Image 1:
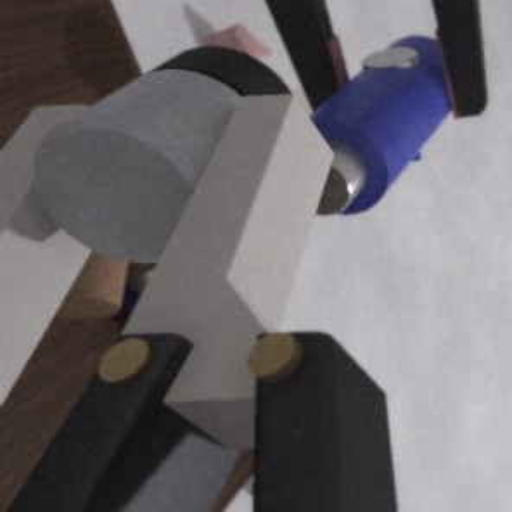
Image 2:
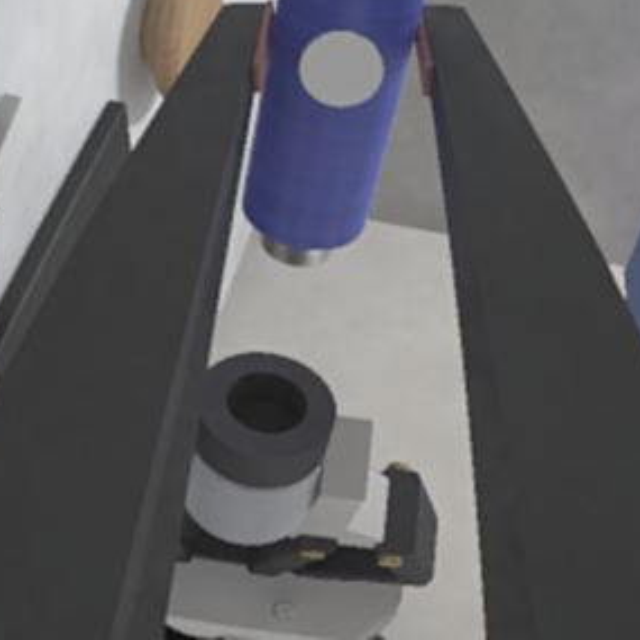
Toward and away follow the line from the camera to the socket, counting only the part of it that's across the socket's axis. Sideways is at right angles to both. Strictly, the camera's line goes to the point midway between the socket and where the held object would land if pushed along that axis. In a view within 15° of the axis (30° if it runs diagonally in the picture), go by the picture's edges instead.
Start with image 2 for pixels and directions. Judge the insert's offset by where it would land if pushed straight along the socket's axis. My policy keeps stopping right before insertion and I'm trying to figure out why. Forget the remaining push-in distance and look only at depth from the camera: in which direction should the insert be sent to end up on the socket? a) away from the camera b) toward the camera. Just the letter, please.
b

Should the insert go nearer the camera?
Yes

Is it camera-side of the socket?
No.
